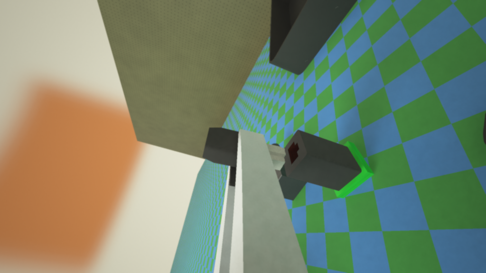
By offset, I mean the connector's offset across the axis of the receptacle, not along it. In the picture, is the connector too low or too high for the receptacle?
It's too low in the picture.
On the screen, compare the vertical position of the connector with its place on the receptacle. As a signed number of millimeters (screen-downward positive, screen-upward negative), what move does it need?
-4.9 mm
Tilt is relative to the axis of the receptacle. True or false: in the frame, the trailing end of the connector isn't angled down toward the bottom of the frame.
False
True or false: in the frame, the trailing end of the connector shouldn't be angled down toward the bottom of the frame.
True
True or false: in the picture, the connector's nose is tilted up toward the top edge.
True
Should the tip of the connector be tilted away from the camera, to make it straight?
Yes
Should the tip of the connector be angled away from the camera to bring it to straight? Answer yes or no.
yes
